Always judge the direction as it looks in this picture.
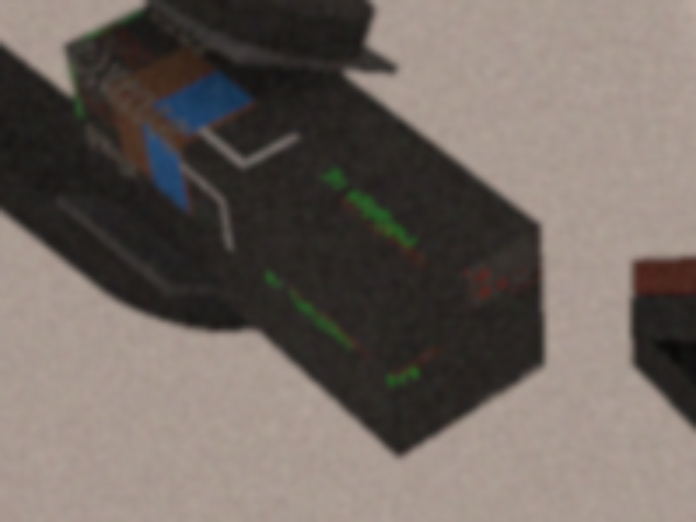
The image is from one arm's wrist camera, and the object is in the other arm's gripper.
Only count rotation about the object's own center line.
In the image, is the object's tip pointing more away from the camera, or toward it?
Toward
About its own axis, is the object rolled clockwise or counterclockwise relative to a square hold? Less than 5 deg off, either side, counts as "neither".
Counterclockwise
